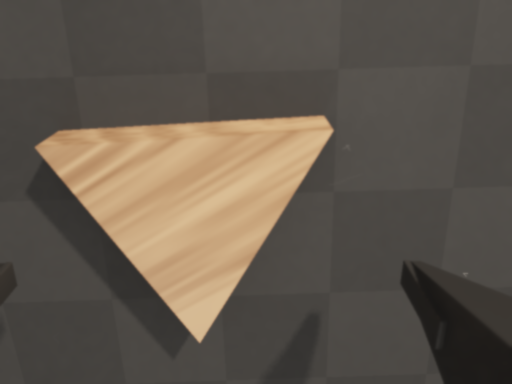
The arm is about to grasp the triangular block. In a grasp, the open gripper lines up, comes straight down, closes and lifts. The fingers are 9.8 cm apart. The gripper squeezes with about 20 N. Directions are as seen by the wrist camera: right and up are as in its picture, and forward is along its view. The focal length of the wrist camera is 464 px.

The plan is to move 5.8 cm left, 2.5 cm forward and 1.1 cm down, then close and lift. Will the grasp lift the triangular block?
No.
